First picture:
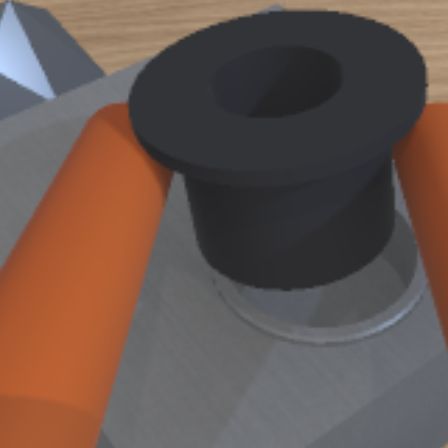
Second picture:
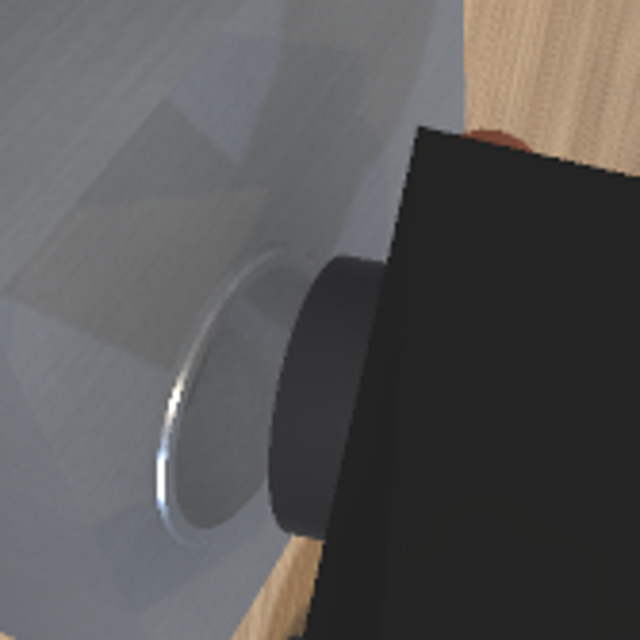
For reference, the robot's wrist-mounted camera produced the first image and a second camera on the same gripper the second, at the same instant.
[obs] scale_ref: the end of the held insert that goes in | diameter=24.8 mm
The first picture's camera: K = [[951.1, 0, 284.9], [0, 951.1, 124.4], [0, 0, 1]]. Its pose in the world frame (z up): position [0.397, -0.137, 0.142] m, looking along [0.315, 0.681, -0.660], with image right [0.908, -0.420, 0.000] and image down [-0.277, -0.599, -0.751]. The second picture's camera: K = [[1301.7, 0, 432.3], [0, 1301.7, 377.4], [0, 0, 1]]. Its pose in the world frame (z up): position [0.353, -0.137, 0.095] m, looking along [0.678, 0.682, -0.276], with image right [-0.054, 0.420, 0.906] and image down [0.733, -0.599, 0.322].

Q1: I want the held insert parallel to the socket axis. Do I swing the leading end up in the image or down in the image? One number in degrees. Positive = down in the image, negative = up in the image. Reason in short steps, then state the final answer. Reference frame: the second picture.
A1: Leading end at (320, 394)
10 mm back along its center line: (430, 416)
If it were straight, that would be at (423, 432)
The difference has a component of 17.4 px up in the image
At about 11.65 px/mm, that's 17.4 / 11.65 = 1.5 mm
Its back end leans asin(1.5 / 10) = 9° that way, so its leading end points down in the image
Final answer: -9
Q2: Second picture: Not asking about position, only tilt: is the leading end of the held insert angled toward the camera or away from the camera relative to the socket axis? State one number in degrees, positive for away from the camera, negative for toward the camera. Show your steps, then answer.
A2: If it were straight, the held insert would be seen about 70° from end-on
It's seen about 74° from end-on
Its back end leans 74 - 70 = 4° away from the camera, so its leading end points toward the camera
Final answer: -4
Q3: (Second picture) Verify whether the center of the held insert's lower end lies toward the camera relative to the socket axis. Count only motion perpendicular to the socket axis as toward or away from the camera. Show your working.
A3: The second picture: leading end at (320, 394), socket at (251, 398)
The first picture: leading end at (295, 219), socket at (320, 248)
Let g be the gap along the axis, d the offset away from the second picture's camera, and s the offset downward in the second picture
s ≈ -2.4 mm
In the second picture it looks 5.5 mm out along the axis: 0.92 g + 0.39 d = 5.5
In the first picture it looks 3.4 mm out along the axis: 0.66 g + 0.71 d - 0.26 s = 3.4
Solving: g = 7.1 mm, d = -2.7 mm
Final answer: yes
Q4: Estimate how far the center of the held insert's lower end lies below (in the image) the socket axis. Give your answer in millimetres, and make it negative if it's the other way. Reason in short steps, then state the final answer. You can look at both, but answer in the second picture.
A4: Leading end at (320, 394), socket at (251, 398)
Gap along the axis ≈ 7.2 mm
Pushed straight in, it lands at (249, 368)
Its miss has a component of 27.2 px up in the image
Scale that way ≈ 11.1 px/mm
Offset = 27.2 / 11.1 = 2.5 mm
Final answer: -2.5
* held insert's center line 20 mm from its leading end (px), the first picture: (276, 82)
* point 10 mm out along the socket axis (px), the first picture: (322, 194)
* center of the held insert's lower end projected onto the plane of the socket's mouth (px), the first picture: (294, 257)
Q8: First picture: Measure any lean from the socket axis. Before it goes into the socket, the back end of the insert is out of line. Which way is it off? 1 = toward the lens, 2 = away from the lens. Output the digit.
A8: 2
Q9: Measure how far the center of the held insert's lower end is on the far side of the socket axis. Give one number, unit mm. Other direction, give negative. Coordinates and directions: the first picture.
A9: -1.7
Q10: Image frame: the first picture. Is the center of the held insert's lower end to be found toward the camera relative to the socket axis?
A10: yes
